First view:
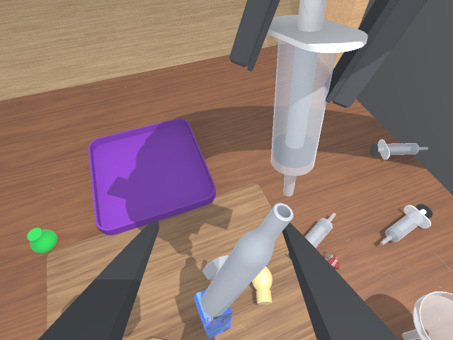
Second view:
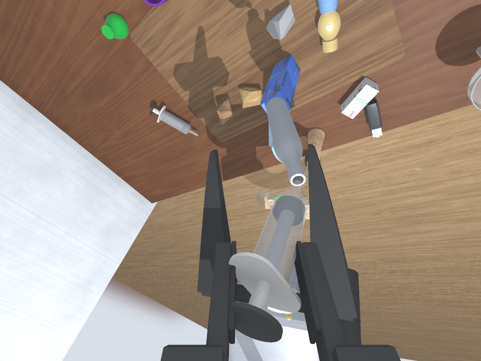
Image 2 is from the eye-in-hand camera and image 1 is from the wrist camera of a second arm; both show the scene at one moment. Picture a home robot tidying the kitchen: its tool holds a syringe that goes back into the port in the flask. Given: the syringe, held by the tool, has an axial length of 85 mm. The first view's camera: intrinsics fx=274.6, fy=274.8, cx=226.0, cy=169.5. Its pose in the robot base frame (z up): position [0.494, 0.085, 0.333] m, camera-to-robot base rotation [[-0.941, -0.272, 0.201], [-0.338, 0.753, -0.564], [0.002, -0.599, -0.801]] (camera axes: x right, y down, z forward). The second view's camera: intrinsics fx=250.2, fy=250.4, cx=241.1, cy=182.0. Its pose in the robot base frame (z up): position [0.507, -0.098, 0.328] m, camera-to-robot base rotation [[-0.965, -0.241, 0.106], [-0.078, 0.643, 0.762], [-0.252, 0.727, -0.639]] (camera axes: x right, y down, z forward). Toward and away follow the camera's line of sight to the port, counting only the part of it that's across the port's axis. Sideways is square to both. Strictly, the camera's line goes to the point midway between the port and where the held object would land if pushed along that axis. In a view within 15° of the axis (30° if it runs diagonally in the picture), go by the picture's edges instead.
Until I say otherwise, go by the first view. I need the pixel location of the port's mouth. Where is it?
(283,211)

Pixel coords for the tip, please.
(288,193)

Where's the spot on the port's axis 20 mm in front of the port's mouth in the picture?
(304,184)

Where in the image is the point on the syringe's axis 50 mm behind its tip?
(301,91)

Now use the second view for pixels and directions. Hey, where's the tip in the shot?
(298,183)

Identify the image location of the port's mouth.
(298,180)

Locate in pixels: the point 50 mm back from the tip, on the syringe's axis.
(276,247)

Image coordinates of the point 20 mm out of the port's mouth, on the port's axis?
(304,201)

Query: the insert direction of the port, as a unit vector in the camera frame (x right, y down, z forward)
[0.00, -0.60, 0.80]

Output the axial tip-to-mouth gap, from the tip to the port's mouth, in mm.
8.2 mm

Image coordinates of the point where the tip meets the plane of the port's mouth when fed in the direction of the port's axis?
(295,175)

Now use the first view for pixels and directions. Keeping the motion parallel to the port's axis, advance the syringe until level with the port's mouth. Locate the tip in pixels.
(280,203)

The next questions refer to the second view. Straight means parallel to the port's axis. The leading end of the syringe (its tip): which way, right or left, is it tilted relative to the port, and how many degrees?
Right, 20°

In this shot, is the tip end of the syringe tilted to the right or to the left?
It's tilted to the right.

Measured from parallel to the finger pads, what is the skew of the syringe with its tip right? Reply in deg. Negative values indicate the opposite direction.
21

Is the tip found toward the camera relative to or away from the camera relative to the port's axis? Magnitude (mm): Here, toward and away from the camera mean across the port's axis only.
Toward, 4.4 mm
